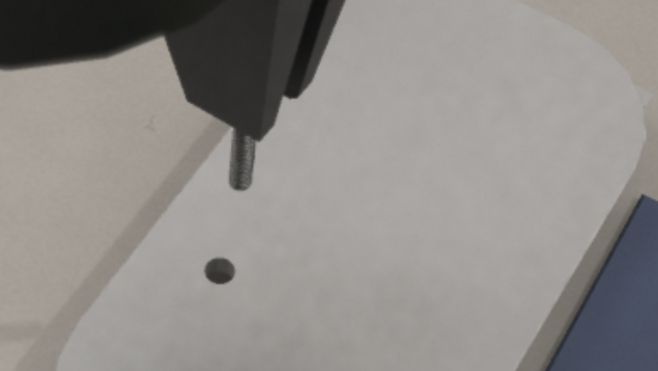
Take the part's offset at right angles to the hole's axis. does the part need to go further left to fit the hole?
yes
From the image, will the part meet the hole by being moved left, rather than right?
Yes
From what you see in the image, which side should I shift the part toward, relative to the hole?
The left
